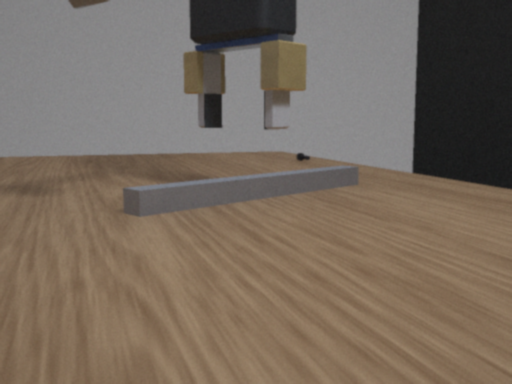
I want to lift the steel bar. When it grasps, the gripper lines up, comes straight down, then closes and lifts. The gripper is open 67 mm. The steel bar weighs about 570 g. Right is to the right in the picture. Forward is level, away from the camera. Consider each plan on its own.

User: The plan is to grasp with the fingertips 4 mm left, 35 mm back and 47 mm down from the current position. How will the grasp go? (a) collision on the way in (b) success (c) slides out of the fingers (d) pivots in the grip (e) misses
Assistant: b

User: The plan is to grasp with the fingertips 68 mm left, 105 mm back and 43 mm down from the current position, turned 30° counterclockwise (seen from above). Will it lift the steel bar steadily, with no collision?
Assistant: No.

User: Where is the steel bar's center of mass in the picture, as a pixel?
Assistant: [261, 186]

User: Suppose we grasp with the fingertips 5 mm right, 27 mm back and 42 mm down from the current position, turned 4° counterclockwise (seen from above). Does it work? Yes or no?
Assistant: Yes

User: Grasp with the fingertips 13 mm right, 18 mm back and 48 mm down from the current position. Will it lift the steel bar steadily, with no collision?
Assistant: Yes

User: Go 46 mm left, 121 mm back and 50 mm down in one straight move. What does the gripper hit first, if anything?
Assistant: The steel bar

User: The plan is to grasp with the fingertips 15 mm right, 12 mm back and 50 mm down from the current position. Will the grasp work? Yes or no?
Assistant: Yes

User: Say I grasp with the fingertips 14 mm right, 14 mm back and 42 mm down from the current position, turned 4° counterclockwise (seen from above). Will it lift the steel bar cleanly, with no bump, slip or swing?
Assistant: Yes

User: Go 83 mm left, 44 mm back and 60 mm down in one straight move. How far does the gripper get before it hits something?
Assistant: About 68 mm

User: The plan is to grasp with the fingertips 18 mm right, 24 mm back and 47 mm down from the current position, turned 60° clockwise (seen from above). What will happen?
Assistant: A finger hits the steel bar on the way in.
